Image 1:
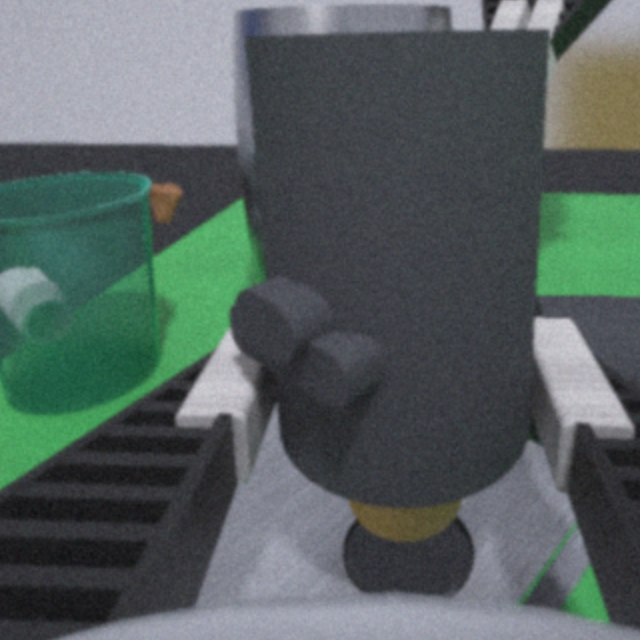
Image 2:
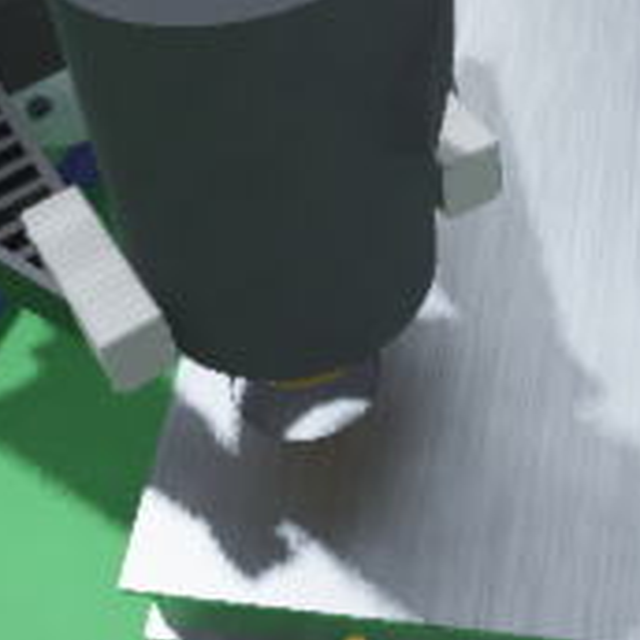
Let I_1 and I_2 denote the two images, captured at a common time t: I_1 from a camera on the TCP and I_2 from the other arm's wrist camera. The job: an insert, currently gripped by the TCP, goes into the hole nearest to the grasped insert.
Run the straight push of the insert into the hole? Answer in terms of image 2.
Yes. It's lined up and straight, so push it straight in.

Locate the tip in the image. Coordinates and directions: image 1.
[405, 494]

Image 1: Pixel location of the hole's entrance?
[408, 547]

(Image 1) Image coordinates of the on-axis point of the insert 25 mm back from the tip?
[402, 385]

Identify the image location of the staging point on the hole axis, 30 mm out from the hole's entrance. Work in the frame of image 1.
[406, 421]

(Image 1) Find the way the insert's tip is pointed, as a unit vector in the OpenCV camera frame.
[0.02, 0.96, 0.27]

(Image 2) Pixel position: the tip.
[300, 334]

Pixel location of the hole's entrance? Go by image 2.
[304, 375]

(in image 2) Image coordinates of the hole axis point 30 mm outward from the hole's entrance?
[283, 267]

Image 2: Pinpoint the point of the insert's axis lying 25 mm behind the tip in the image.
[283, 237]

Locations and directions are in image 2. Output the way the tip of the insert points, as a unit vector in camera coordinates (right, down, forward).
[0.02, 0.43, 0.90]

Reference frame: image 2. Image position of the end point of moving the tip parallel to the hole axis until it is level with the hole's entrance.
[309, 376]

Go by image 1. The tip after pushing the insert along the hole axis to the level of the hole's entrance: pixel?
[405, 544]

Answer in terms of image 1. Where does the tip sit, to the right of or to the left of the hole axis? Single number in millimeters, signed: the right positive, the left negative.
-0.5
